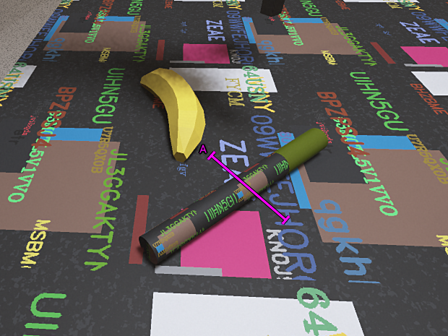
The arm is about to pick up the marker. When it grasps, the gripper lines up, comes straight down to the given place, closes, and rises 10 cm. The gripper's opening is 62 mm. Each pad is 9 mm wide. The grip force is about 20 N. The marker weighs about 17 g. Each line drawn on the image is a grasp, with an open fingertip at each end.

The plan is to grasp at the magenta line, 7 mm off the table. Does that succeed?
Yes
